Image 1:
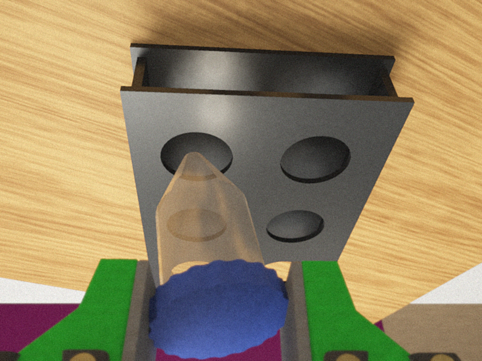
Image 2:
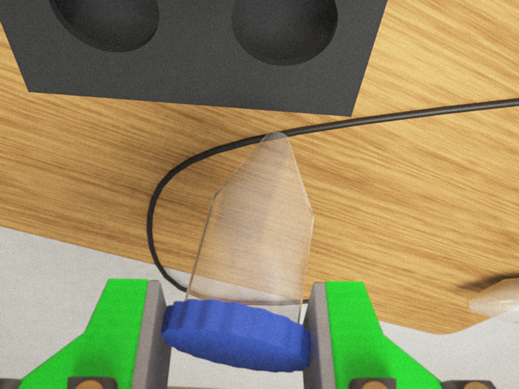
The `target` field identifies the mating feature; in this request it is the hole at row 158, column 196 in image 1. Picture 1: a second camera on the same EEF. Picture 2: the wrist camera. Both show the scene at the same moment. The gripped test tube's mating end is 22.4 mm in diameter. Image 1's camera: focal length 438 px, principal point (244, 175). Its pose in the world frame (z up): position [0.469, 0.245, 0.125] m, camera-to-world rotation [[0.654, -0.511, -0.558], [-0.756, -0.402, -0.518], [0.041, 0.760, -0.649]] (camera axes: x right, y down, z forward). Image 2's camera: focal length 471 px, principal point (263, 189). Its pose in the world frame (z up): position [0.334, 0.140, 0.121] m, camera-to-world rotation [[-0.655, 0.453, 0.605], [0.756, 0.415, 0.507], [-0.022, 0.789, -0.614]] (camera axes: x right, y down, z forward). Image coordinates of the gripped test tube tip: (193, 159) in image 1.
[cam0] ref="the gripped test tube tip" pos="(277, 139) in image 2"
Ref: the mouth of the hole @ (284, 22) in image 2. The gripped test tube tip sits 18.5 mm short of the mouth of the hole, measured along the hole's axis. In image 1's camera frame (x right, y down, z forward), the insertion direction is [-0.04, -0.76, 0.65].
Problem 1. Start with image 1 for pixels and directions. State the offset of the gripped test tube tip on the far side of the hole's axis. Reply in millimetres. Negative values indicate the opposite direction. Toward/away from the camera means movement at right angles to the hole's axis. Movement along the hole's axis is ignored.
-19.2
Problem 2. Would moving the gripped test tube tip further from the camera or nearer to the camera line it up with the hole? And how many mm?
further, 19.2 mm
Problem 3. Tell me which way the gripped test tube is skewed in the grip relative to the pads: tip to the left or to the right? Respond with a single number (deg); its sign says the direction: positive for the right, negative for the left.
-10
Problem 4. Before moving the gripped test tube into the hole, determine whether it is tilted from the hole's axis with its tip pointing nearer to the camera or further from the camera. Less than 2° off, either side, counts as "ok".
further
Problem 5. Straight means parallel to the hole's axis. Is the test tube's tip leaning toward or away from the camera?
It's leaning away from the camera.
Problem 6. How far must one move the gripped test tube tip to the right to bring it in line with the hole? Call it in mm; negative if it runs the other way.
1.0
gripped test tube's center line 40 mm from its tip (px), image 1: (214, 281)
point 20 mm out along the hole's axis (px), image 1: (194, 205)
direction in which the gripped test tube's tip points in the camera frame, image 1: [-0.19, -0.67, 0.72]
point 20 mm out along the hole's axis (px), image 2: (285, 78)
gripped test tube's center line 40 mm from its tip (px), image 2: (244, 301)
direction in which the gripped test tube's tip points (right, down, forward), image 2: [0.18, -0.84, 0.51]
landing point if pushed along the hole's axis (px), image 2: (277, 88)
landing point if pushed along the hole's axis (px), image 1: (195, 115)
